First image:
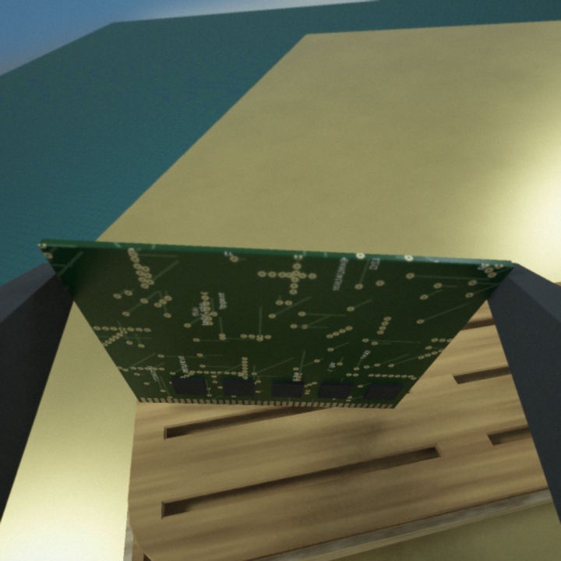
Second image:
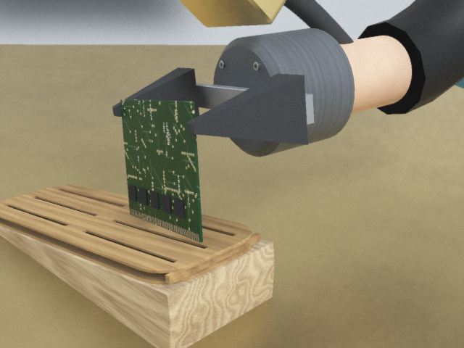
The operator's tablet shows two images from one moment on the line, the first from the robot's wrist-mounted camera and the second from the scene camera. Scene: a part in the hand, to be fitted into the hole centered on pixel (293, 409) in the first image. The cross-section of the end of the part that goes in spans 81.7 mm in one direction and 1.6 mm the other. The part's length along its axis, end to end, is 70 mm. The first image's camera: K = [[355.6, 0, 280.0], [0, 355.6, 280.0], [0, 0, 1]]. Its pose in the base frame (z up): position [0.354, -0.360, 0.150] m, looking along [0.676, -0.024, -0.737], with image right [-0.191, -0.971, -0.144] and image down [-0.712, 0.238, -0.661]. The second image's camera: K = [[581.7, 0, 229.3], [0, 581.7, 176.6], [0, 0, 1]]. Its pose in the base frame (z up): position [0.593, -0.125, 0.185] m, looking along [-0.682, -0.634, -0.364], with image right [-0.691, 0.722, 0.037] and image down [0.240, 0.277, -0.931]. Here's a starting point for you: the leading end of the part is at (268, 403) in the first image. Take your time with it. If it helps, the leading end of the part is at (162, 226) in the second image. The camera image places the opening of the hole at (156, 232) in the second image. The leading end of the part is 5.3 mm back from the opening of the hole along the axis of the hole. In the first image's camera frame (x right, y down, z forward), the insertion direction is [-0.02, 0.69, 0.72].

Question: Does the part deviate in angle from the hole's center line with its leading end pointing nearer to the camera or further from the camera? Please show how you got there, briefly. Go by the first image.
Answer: Leading end at (268, 403)
50 mm back along its center line: (277, 317)
If it were straight, that would be at (267, 303)
The difference has a component of 12.2 px nearer to the camera
At about 3.58 px/mm, that's 12.2 / 3.58 = 3.4 mm
Its back end leans asin(3.4 / 50) = 4° that way, so its leading end points further from the camera
Answer: further
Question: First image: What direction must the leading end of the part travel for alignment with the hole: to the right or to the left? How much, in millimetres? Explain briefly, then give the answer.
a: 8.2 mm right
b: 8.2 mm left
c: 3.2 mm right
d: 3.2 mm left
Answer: Leading end at (268, 403), hole at (293, 409)
Gap along the axis ≈ 5.3 mm
Pushed straight in, it lands at (268, 410)
Its miss has a component of 24.6 px to the left
Scale that way ≈ 2.99 px/mm
Offset = 24.6 / 2.99 = 8.2 mm
Answer: a
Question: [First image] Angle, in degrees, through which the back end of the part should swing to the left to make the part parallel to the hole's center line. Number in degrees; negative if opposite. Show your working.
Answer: Leading end at (268, 403)
50 mm back along its center line: (277, 317)
If it were straight, that would be at (267, 303)
The difference has a component of 11.2 px to the right
At about 4.57 px/mm, that's 11.2 / 4.57 = 2.5 mm
Its back end leans asin(2.5 / 50) = 3° that way, so its leading end points to the left
Answer: 3
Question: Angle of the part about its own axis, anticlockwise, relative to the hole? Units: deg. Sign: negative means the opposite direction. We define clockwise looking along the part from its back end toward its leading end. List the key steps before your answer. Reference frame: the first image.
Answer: Across its leading end, its midline runs from (146, 400) to (387, 406)
Matched to the hole, that would run from (142, 424) to (381, 384)
So it's rolled about 11° clockwise
Answer: -11
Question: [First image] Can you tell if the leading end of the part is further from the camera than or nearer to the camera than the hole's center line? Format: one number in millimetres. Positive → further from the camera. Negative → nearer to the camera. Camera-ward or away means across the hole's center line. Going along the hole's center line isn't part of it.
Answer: -0.8
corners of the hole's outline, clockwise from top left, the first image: (166, 427), (406, 383), (410, 392), (166, 437)
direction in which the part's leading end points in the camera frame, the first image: [-0.06, 0.64, 0.77]
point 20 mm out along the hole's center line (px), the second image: (152, 198)
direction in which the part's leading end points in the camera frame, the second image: [0.05, 0.98, 0.18]
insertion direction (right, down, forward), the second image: [0.08, 0.96, 0.26]
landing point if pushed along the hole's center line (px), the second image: (163, 235)
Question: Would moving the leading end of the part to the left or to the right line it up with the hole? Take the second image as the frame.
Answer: left
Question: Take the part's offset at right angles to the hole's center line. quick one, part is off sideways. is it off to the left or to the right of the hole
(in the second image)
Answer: to the right
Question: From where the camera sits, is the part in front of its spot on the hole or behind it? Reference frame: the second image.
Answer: in front
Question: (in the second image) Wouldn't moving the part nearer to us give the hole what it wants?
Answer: No
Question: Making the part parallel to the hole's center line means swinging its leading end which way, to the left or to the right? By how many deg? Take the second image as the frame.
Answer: right, 2°
